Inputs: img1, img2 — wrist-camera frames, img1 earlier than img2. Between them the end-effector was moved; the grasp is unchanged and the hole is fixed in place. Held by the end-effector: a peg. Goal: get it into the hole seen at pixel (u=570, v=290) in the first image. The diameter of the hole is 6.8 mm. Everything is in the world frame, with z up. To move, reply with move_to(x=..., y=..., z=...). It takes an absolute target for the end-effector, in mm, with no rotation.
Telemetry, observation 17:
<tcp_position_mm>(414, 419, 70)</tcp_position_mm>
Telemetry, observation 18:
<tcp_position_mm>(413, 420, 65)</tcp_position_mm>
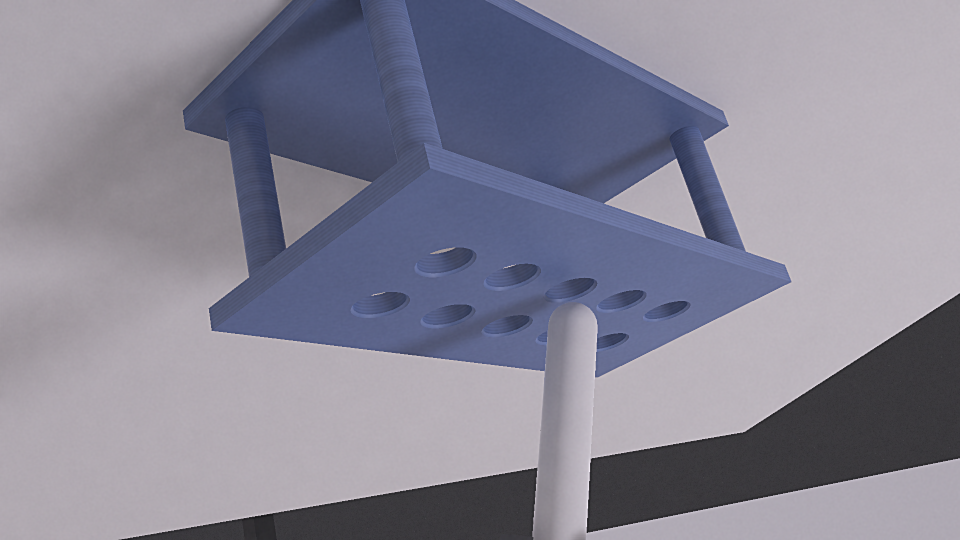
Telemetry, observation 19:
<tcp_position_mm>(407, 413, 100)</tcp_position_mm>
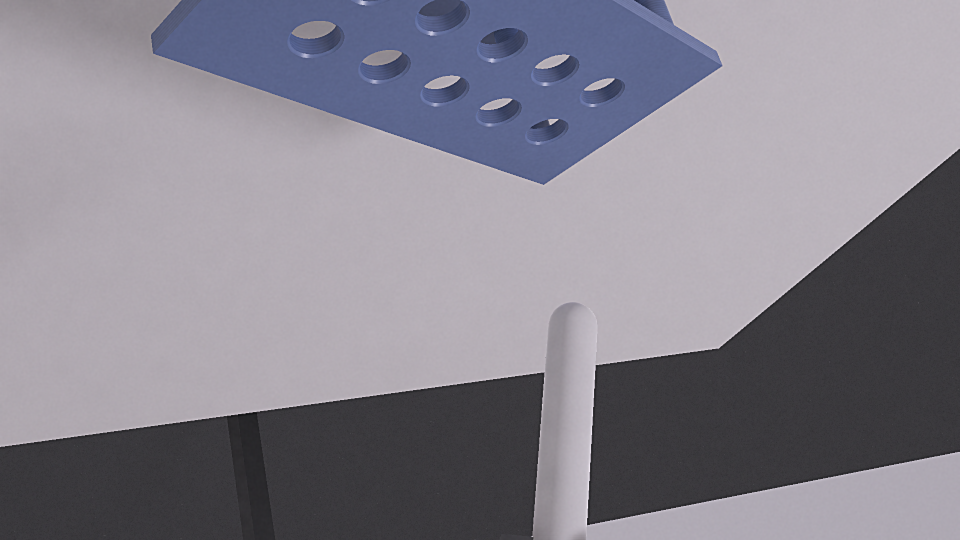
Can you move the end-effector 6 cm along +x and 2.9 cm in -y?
move_to(x=467, y=384, z=100)
